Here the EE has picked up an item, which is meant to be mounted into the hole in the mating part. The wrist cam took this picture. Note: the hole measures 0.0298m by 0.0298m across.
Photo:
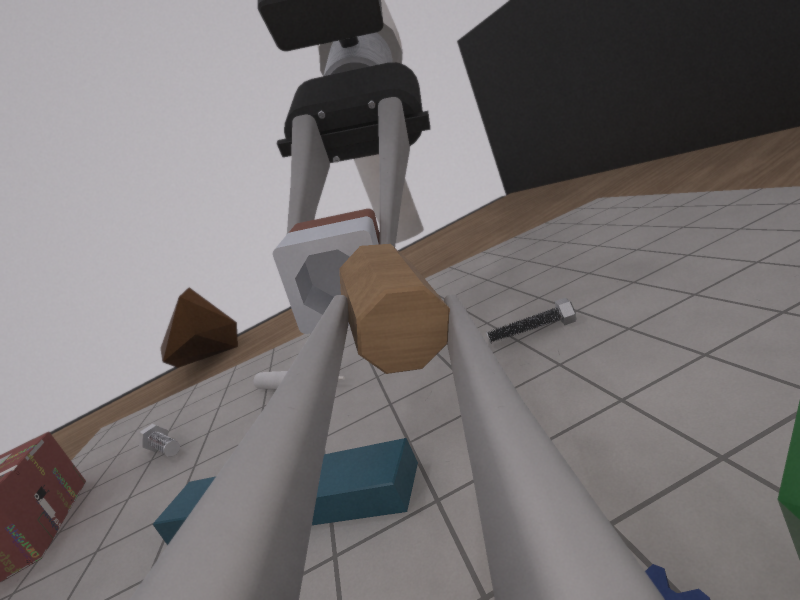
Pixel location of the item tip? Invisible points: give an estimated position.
(375, 278)

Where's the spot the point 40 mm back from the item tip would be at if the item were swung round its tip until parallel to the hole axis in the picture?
(370, 325)

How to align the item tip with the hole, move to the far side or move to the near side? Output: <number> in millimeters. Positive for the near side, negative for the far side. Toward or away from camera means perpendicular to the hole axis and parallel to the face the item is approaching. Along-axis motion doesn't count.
-9

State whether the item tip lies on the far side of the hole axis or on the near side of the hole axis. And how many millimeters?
Near side, 9 mm

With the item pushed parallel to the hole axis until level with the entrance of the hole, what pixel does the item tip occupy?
(376, 275)

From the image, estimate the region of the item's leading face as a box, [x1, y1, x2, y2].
[341, 245, 408, 310]

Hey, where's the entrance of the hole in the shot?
(333, 285)

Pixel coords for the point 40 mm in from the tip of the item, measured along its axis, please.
(399, 321)

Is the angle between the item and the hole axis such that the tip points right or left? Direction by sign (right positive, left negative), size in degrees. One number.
-13

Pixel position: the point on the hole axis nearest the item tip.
(331, 289)

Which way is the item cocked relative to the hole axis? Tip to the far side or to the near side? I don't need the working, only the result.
Far side

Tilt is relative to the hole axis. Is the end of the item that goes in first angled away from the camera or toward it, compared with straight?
away
